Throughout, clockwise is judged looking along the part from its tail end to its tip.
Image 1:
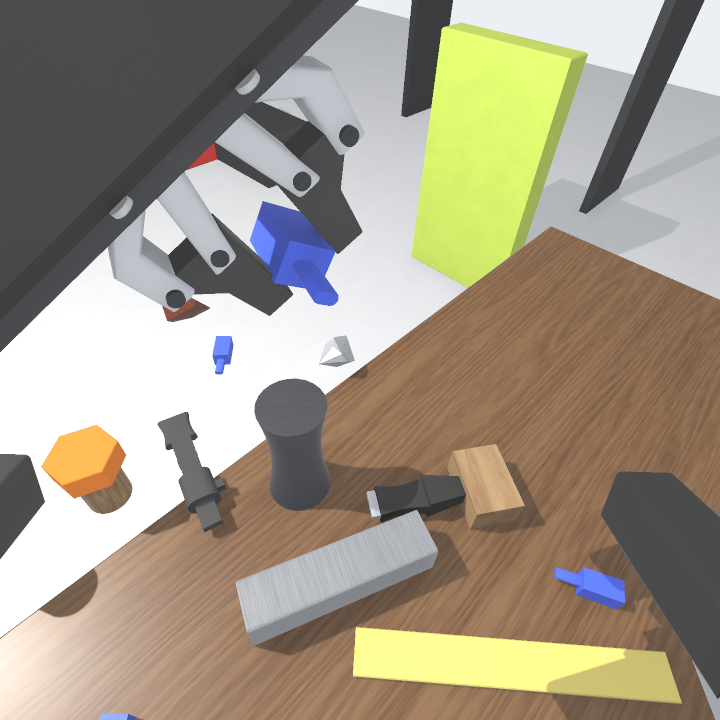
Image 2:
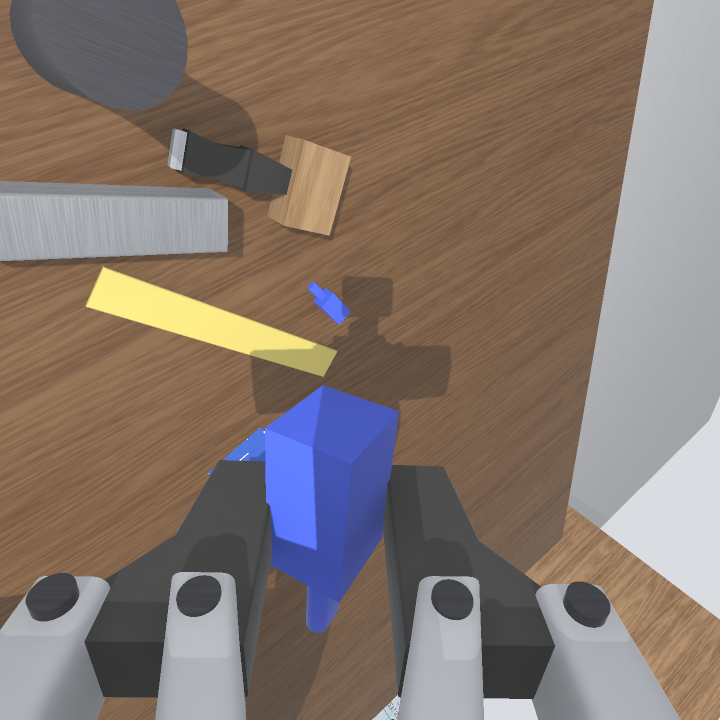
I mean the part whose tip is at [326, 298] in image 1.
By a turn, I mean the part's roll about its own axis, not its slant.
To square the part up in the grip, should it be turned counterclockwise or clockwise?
counterclockwise

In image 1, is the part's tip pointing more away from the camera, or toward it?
toward
